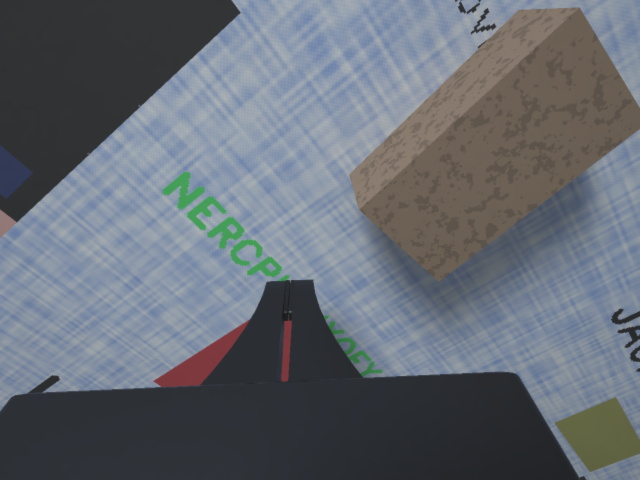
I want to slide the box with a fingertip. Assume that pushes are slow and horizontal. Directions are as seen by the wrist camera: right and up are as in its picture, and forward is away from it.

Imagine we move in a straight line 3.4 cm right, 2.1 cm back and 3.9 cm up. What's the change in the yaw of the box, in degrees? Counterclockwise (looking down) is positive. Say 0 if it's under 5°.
-14

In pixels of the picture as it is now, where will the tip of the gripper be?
[391, 168]
